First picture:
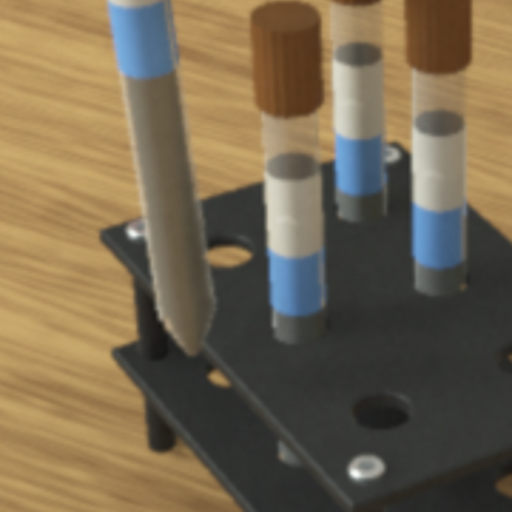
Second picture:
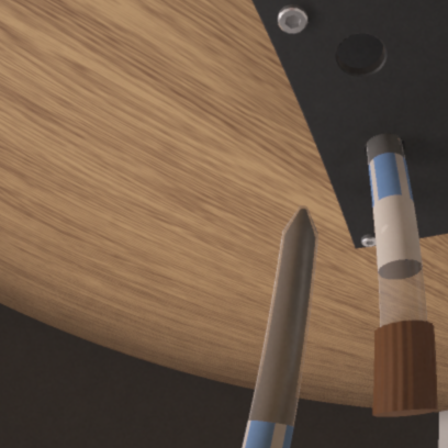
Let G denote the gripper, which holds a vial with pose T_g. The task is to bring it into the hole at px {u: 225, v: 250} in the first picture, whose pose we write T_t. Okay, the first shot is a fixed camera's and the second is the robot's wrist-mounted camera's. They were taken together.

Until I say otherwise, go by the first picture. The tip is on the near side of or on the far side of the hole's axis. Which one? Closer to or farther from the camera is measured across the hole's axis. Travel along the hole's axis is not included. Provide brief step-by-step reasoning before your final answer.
The first picture: tip at (193, 351), hole at (225, 250)
The second picture: tip at (303, 207), hole at (361, 55)
Let g be the gap along the axis, d the offset away from the first picture's camera, and s the offset to the right in the first picture
s ≈ -6.0 mm
In the first picture it looks -15.1 mm out along the axis: 0.84 g + 0.55 d = -15.1
In the second picture it looks 31.9 mm out along the axis: 0.57 g - 0.77 d + 0.3 s = 31.9
Solving: g = 7.2 mm, d = -38.4 mm
Final answer: Near side
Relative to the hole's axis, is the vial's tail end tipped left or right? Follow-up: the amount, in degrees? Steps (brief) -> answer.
Tip at (193, 351)
50 mm back along its center line: (148, 60)
If it were straight, that would be at (170, 60)
The difference has a component of 22.3 px left
At about 7.35 px/mm, that's 22.3 / 7.35 = 3.0 mm
Its tail end leans asin(3.0 / 50) = 3° that way, so its tip points right
Final answer: Left, 3°
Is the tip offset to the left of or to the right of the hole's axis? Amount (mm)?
Left, 6.0 mm
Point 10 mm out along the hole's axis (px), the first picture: (222, 199)
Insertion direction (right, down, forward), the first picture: [-0.06, 0.82, 0.57]
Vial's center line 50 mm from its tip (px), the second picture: (270, 426)
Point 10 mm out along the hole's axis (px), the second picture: (368, 89)
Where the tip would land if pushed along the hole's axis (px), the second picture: (304, 183)
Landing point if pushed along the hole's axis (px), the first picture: (196, 390)
